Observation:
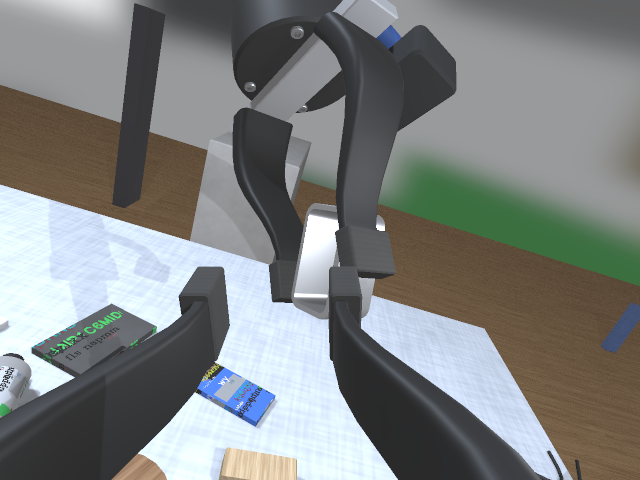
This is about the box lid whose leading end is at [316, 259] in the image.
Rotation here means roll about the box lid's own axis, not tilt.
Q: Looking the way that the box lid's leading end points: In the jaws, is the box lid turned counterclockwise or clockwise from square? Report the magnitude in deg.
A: counterclockwise, 28°
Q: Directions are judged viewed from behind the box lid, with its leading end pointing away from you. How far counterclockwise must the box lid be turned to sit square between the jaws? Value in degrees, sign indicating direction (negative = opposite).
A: -28
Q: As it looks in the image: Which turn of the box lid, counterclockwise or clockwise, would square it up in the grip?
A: counterclockwise
